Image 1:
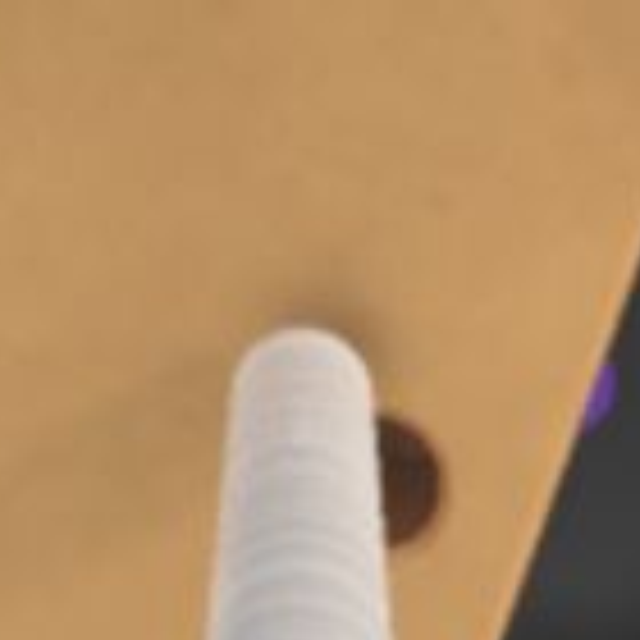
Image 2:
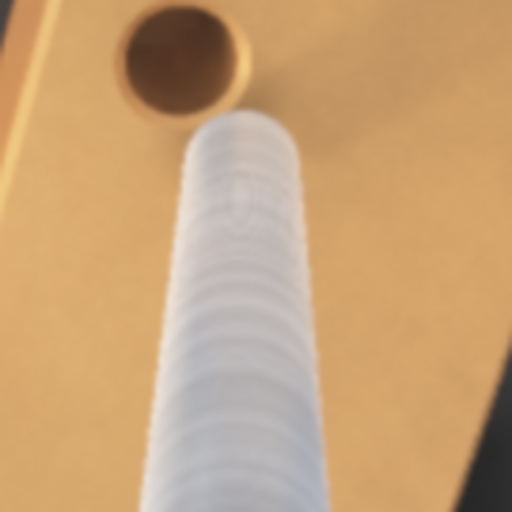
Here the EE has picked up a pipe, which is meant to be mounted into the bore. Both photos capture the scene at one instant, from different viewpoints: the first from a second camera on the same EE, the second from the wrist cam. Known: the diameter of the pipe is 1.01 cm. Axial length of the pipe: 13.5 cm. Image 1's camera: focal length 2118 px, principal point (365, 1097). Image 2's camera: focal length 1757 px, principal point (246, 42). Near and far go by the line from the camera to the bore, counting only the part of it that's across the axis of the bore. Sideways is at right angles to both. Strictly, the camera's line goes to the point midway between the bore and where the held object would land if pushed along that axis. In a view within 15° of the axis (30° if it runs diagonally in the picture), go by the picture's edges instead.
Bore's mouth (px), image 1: (372, 488)
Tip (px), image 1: (301, 399)
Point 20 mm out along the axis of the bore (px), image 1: (334, 575)
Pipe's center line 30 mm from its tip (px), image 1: (300, 548)
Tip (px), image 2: (242, 165)
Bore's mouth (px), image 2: (183, 64)
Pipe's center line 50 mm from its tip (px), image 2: (237, 402)
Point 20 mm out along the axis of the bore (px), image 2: (212, 130)
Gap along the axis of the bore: 6 mm
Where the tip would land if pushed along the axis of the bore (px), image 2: (233, 146)
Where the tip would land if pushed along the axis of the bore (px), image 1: (313, 379)
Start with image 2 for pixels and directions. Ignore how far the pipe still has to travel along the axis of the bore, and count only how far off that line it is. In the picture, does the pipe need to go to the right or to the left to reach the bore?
It needs to go to the left.
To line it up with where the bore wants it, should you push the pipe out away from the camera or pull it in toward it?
Pull in
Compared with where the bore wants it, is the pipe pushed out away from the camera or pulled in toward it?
Pushed out
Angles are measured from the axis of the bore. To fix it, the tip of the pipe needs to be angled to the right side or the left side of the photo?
It needs to be angled to the left side.
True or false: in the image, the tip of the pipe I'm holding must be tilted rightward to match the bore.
False
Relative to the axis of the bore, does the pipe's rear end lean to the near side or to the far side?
Near side
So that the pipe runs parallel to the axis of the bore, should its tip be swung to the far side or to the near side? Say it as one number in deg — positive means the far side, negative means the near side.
-5.3
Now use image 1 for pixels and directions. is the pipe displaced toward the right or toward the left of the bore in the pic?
toward the left
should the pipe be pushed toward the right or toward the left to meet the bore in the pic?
toward the right
